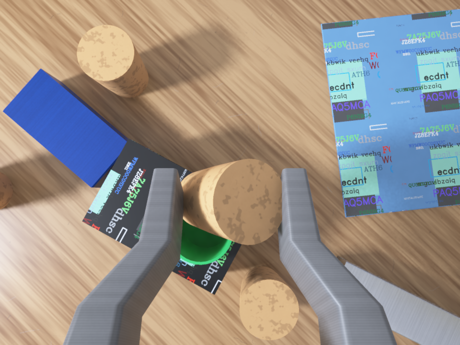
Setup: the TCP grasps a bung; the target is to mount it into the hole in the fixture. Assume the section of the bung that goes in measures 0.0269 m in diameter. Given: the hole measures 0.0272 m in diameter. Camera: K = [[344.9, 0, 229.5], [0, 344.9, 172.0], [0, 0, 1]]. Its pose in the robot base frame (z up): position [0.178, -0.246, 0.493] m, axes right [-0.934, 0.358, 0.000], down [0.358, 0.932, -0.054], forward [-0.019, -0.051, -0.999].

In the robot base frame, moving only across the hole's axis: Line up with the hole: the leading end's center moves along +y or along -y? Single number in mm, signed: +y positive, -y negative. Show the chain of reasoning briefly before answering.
Move right ≈ -1.3 mm, along [-0.93, 0.36, 0.00]
Move down in the image ≈ 14.9 mm, along [0.36, 0.93, 0.00]
y: -1.3 × 0.36 + 14.9 × 0.93 = 13.4 mm
So: 13.4
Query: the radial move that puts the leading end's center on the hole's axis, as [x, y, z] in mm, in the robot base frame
[6.6, 13.4, 0.0]
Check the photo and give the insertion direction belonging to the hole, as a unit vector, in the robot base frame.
[0.00, 0.00, -1.00]
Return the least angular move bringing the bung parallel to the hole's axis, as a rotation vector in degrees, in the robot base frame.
[11, 27, 0]
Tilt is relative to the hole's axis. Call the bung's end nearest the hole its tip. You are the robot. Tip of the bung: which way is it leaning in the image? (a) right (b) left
b
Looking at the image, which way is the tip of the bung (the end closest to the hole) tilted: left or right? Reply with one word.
left
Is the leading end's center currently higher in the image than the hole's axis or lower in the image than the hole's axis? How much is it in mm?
Higher, 14.9 mm
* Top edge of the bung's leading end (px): (202, 171)
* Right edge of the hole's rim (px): (230, 231)
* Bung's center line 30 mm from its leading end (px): (236, 200)
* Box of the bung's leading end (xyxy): [175, 171, 226, 226]
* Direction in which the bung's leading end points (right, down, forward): [-0.48, 0.04, 0.87]
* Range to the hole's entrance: 15.9 cm
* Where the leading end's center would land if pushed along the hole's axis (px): (203, 198)
